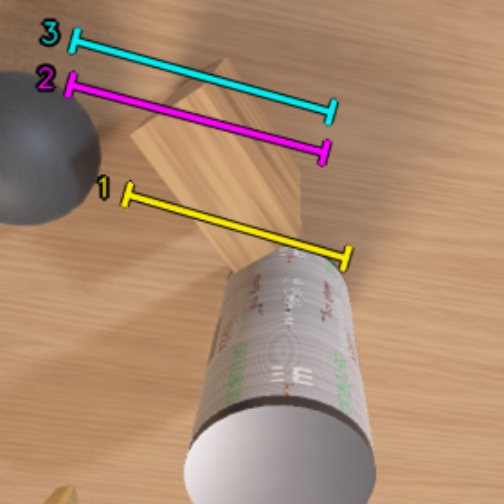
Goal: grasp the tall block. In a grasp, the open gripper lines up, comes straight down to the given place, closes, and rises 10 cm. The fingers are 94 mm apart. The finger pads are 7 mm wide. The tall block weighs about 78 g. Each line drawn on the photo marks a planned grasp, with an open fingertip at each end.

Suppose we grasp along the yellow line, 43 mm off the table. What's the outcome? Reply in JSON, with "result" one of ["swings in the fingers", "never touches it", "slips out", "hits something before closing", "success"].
{"result": "slips out"}
